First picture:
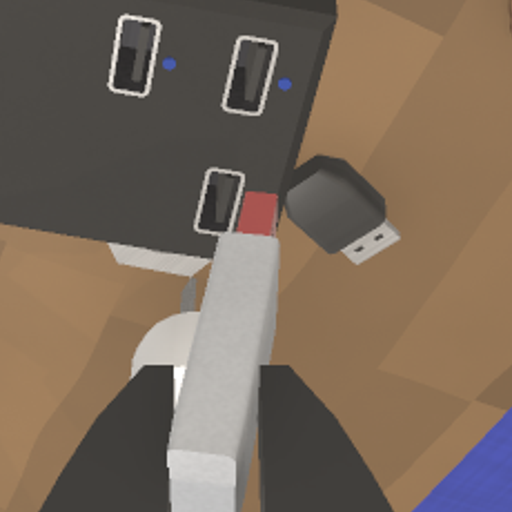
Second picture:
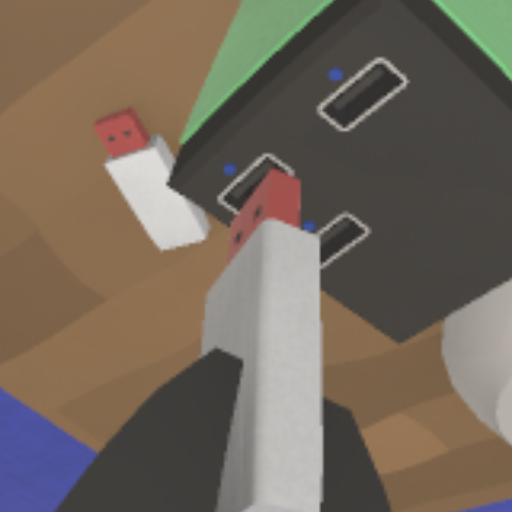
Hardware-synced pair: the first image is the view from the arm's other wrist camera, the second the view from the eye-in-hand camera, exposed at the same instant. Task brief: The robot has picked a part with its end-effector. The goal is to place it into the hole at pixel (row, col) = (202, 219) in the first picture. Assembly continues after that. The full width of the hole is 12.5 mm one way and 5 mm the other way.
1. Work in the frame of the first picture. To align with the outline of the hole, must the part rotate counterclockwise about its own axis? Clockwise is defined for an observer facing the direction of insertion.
No
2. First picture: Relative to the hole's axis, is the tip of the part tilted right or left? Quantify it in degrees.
Right, 7°
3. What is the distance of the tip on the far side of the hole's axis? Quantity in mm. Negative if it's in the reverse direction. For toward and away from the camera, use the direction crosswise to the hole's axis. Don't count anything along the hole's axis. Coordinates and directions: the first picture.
-11.8
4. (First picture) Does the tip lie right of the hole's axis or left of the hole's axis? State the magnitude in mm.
Right, 6.4 mm
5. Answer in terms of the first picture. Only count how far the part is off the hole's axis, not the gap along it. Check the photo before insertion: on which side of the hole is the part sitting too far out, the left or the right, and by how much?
The right, 6.4 mm
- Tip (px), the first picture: (260, 224)
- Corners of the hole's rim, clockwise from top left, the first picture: (210, 170), (241, 175), (227, 233), (197, 228)
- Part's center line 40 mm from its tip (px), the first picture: (214, 441)
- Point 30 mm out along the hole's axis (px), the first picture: (211, 338)
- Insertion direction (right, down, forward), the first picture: [0.04, -0.56, 0.82]
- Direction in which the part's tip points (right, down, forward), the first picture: [0.16, -0.54, 0.83]
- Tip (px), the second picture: (264, 201)
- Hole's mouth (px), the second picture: (361, 95)
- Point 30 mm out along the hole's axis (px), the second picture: (345, 222)
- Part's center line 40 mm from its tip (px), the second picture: (253, 464)
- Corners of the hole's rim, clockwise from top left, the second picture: (320, 109), (380, 60), (404, 81), (344, 129)
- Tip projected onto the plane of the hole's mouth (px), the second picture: (283, 127)
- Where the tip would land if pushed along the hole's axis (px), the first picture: (261, 145)
